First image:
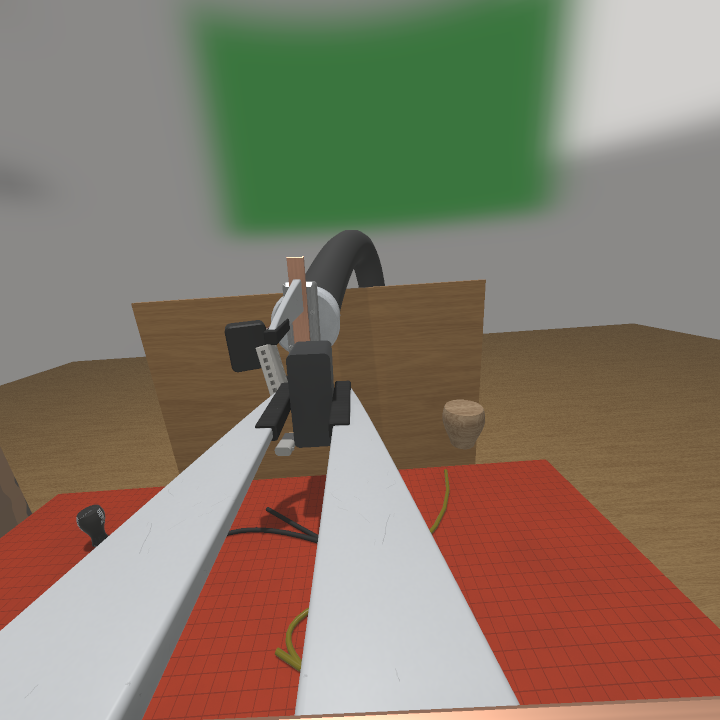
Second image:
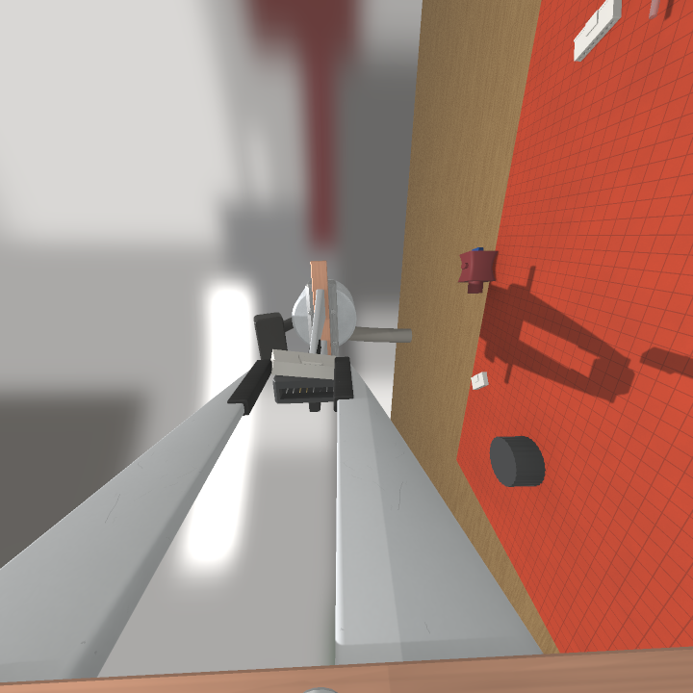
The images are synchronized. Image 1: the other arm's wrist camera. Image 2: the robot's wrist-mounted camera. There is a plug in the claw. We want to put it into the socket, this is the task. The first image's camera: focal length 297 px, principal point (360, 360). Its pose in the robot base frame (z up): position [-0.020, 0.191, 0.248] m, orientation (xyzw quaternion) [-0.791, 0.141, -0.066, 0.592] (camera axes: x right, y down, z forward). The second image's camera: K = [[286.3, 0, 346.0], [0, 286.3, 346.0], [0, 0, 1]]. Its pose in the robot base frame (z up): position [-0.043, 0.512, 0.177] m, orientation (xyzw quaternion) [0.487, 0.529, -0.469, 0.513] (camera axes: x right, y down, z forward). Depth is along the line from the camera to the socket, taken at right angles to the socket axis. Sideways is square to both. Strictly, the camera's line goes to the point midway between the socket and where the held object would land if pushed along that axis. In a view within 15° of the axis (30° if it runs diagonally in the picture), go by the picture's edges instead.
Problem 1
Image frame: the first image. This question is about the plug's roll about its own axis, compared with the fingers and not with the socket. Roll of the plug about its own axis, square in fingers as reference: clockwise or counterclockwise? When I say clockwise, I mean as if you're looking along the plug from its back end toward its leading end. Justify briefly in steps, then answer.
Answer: Across its leading end, its midline runs from (261, 346) to (281, 411)
Square in the fingers, that would run from (270, 344) to (273, 413)
So it's rolled about 15° clockwise
=> Clockwise

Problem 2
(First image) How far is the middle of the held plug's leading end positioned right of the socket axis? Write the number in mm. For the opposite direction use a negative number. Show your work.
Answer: Leading end at (271, 379), socket at (318, 381)
Gap along the axis ≈ 5.1 mm
Pushed straight in, it lands at (269, 382)
Its miss has a component of 45.1 px left
Scale that way ≈ 1.95 px/mm
Offset = 45.1 / 1.95 = 23.1 mm
=> -23.1

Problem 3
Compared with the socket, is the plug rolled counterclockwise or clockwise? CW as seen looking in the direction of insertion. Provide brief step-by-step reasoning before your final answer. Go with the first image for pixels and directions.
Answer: Across its leading end, its midline runs from (261, 346) to (281, 411)
Matched to the socket, that would run from (269, 344) to (273, 413)
So it's rolled about 14° clockwise
=> Clockwise

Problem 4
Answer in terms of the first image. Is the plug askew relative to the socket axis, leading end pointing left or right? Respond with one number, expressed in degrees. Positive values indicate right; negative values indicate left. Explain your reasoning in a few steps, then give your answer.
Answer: Leading end at (271, 379)
10 mm back along its center line: (276, 377)
If it were straight, that would be at (275, 372)
The difference has a component of 2.4 px right
At about 1.81 px/mm, that's 2.4 / 1.81 = 1.3 mm
Its back end leans asin(1.3 / 10) = 7° that way, so its leading end points left
=> -7

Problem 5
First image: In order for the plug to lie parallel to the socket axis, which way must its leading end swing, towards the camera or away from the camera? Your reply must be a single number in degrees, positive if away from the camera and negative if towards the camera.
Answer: 14

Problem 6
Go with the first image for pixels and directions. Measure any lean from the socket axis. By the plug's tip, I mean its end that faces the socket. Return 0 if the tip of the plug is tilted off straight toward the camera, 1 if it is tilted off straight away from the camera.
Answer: 0

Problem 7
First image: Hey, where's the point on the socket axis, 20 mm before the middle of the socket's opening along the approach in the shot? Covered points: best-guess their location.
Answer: (320, 369)

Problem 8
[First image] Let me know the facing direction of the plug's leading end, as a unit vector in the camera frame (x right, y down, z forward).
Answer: [0.04, 0.02, -1.00]

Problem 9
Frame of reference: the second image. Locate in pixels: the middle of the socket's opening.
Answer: (309, 392)

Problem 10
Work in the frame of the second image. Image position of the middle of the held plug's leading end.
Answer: (304, 357)

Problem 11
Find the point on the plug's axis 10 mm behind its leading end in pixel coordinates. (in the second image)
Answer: (307, 364)

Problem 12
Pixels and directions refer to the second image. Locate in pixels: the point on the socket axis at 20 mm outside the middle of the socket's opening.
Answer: (306, 410)

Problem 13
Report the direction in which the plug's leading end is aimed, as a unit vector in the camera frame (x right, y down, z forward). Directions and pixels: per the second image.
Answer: [-0.30, -0.32, 0.90]

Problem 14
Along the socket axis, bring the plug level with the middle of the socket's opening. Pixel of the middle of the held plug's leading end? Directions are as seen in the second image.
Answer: (305, 354)

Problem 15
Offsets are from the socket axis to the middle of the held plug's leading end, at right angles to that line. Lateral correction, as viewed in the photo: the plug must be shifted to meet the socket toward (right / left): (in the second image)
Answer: Right

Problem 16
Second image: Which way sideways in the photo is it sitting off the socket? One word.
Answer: left
